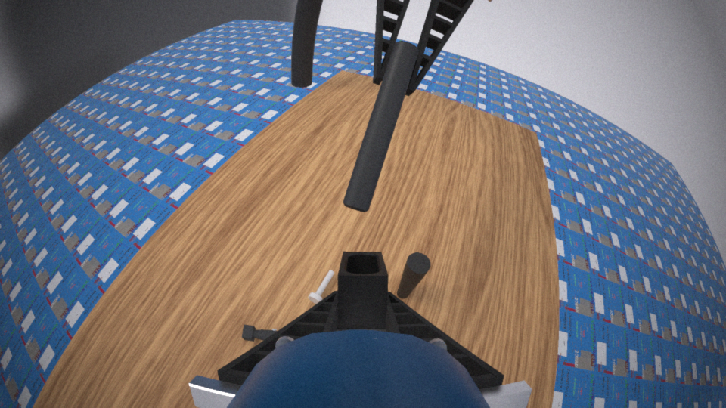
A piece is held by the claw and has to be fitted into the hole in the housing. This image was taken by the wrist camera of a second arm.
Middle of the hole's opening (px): (362, 262)
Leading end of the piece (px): (354, 206)
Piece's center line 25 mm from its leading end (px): (369, 161)
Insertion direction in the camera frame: [-0.01, 1.00, 0.08]
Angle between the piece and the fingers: 0°
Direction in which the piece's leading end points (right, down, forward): [-0.30, 0.95, 0.07]
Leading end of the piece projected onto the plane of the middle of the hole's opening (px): (354, 262)
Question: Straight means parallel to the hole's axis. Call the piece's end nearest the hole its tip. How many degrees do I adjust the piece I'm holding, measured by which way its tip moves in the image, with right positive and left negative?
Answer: 17°
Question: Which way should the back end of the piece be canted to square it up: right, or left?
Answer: It should be canted left.
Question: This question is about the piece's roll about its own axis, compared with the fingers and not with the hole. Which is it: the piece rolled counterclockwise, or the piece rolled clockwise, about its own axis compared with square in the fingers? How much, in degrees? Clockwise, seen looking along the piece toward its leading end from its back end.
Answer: 6° clockwise
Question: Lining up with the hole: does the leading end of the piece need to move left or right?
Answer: Right
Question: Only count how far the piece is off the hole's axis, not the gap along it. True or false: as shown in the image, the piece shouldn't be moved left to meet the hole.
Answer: True
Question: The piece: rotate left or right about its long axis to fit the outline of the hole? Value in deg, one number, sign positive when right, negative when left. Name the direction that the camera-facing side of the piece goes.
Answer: -1
